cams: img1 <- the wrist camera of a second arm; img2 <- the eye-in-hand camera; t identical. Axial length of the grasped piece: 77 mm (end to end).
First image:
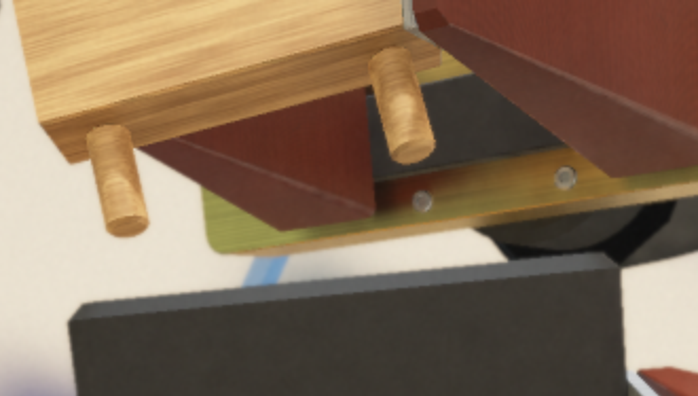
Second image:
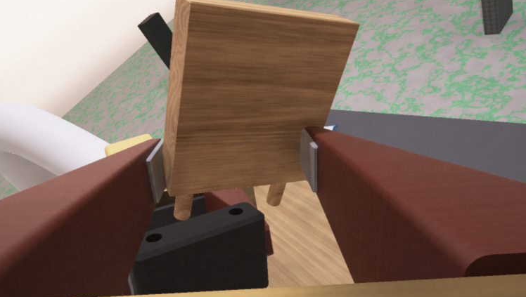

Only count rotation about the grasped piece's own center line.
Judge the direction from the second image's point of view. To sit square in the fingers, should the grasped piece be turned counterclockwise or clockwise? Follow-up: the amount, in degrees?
clockwise, 24°
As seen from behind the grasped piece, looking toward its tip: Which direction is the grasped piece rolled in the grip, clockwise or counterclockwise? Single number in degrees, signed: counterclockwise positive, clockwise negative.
24
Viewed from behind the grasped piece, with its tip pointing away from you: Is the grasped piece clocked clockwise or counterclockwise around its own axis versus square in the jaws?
counterclockwise
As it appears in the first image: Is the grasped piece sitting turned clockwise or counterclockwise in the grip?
clockwise
